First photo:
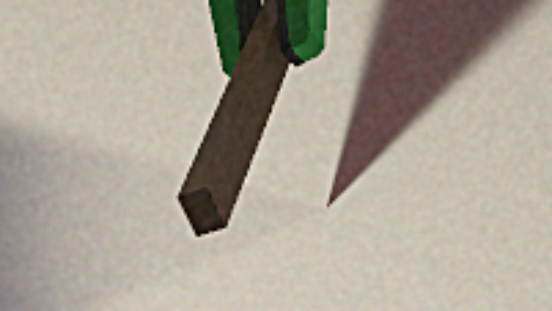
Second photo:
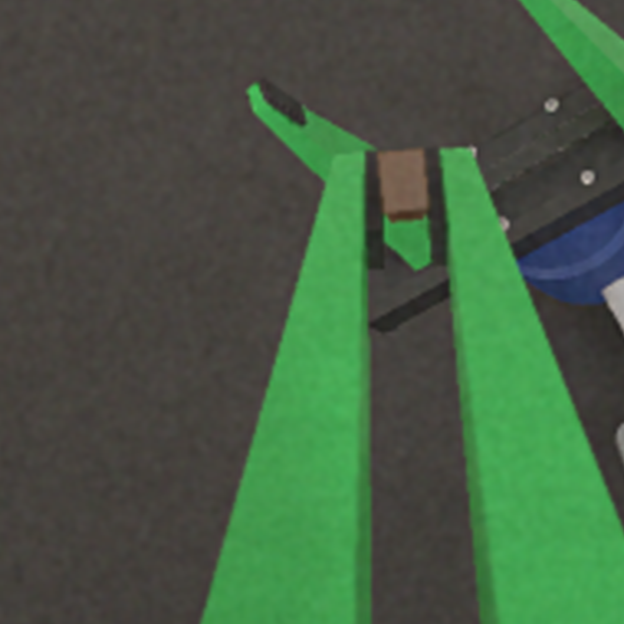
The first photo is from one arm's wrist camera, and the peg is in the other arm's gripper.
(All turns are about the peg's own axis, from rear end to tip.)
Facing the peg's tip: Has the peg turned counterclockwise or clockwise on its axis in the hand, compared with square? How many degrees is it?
2 degrees clockwise
